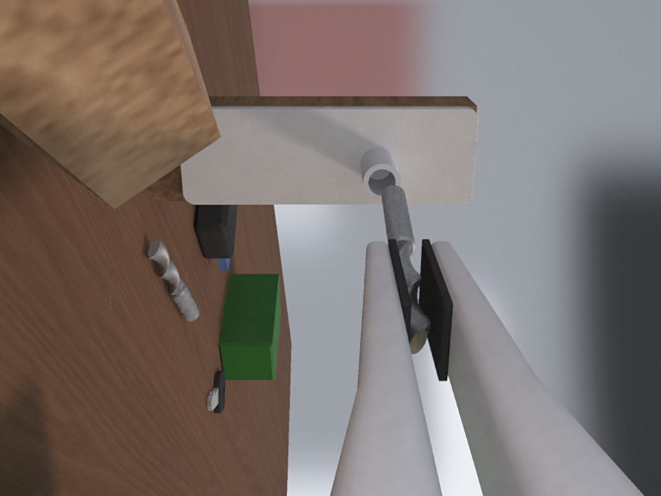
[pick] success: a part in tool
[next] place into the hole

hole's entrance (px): (382, 182)
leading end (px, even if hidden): (393, 194)
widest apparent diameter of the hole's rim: 27 px
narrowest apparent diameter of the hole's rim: 26 px
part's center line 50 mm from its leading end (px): (412, 306)
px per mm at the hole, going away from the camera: 3.5
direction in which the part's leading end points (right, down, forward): [0.00, -0.53, 0.85]
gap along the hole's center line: 5.9 mm
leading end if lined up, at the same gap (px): (383, 188)
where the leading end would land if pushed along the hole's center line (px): (391, 188)

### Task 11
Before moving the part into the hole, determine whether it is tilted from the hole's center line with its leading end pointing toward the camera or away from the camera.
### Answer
toward

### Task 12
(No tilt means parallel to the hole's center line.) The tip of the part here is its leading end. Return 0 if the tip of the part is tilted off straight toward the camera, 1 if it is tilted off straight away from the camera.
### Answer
0

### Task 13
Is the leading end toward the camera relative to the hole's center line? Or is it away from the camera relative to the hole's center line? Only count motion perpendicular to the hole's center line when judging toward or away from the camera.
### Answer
away

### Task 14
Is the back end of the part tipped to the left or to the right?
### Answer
left

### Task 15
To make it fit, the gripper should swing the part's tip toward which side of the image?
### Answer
Left

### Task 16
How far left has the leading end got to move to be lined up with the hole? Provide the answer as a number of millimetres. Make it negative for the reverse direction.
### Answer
2.0
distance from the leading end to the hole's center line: 3.0 mm
